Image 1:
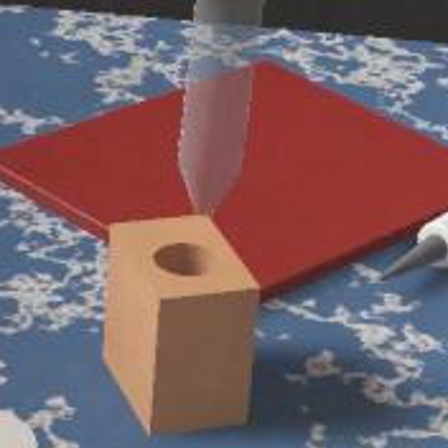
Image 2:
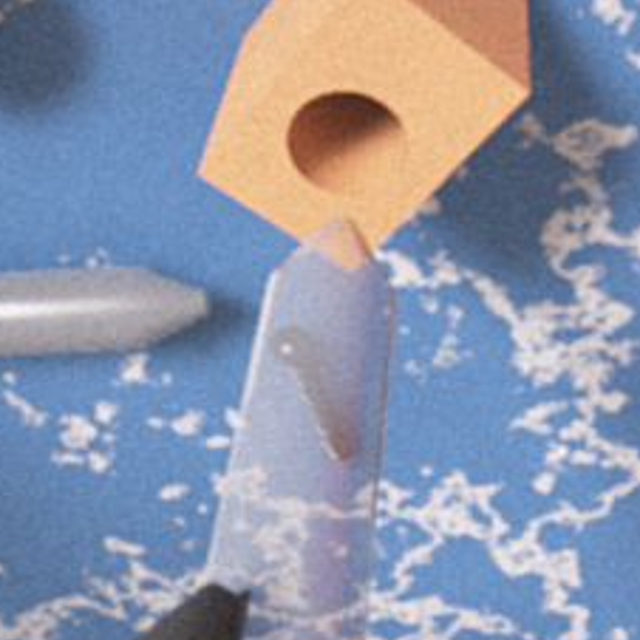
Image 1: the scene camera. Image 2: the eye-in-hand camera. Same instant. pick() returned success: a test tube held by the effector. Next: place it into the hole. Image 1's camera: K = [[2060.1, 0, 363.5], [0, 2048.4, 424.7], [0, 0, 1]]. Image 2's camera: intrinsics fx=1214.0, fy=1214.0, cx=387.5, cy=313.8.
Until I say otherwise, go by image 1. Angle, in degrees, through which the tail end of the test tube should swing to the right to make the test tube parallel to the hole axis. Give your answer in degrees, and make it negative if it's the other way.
-2

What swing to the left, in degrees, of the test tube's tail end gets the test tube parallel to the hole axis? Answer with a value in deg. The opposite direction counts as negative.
2

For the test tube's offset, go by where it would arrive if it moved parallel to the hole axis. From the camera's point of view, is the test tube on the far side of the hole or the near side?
The near side

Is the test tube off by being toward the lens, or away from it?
Toward the lens, 1.4 mm.

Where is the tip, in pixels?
(203, 213)

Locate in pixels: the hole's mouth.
(186, 259)

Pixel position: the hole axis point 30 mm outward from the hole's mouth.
(193, 169)

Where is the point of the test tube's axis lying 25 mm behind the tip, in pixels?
(212, 137)

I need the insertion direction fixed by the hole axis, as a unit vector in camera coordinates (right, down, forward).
[-0.12, 0.83, 0.55]

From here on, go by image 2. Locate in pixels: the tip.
(342, 228)

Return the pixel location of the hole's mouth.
(347, 144)

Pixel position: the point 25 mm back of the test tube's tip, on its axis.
(325, 342)

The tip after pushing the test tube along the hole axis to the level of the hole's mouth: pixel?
(353, 167)

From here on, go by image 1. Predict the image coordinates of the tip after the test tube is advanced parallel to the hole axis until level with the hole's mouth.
(199, 262)
